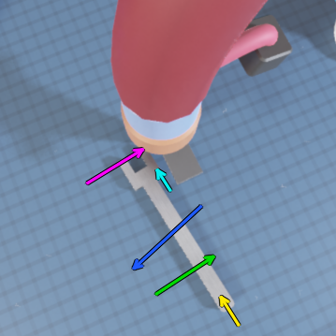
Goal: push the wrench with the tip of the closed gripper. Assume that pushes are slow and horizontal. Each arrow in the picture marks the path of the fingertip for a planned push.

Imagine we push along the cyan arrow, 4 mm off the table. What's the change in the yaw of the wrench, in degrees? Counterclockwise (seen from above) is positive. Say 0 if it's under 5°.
0
